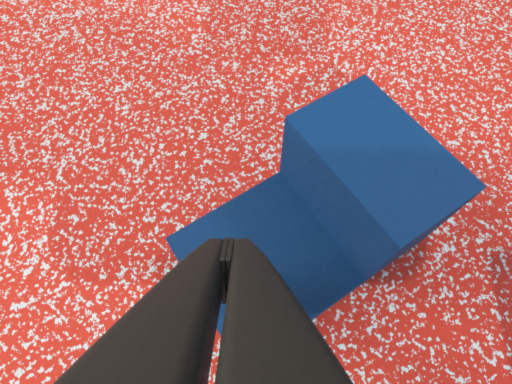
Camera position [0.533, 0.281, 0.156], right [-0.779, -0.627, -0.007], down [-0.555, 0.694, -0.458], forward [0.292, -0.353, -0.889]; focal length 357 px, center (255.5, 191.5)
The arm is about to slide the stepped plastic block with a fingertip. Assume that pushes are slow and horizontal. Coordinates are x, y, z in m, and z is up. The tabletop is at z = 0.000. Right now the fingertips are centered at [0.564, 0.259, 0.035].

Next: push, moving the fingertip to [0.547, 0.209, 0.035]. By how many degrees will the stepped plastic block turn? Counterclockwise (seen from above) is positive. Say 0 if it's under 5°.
0

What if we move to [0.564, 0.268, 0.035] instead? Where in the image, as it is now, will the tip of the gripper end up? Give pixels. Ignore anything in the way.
[211, 279]

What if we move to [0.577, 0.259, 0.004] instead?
[211, 260]

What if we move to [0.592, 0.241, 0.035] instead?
[203, 180]
